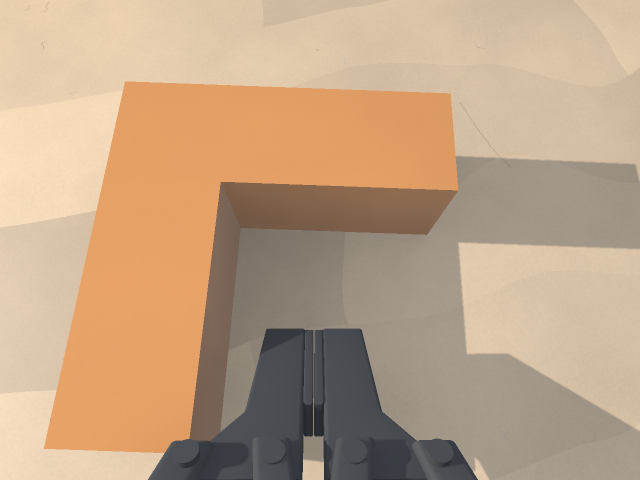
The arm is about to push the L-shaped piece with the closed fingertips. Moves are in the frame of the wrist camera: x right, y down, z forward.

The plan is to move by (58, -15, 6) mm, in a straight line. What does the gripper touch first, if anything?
Nothing
